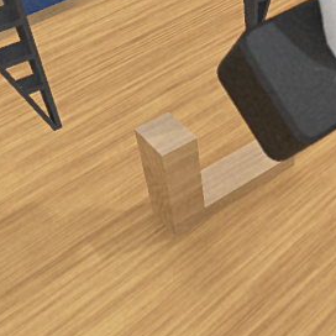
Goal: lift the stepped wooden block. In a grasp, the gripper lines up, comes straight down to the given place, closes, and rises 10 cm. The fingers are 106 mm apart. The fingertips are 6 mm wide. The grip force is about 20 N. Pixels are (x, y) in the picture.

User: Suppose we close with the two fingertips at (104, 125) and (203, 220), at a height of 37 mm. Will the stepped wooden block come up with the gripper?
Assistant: Yes.
